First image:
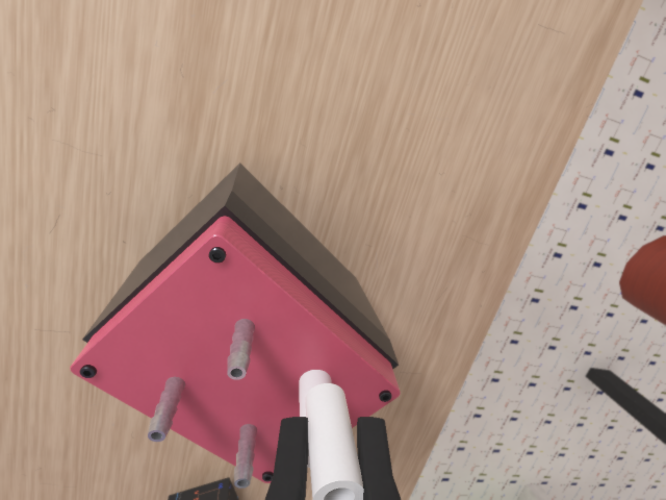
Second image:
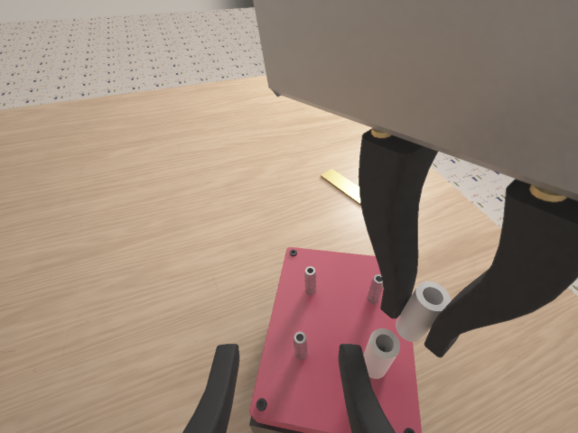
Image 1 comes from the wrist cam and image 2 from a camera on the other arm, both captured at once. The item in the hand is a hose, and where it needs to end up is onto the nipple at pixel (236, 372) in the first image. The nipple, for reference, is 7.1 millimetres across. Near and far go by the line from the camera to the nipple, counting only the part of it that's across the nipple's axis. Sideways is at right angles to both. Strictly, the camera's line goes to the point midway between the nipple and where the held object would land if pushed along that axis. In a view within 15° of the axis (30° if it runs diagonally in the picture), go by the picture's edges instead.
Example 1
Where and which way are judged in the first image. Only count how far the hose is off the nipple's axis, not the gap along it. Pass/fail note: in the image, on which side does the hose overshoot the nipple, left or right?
Right

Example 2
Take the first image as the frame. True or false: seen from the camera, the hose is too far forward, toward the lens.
False

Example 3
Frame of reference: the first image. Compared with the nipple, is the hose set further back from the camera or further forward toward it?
Further back

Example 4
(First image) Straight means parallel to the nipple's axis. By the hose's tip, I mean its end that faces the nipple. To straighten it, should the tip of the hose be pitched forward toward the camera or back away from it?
The tip should be pitched forward toward the camera.

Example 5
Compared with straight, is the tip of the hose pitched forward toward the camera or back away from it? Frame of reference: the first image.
The tip is pitched back away from the camera.
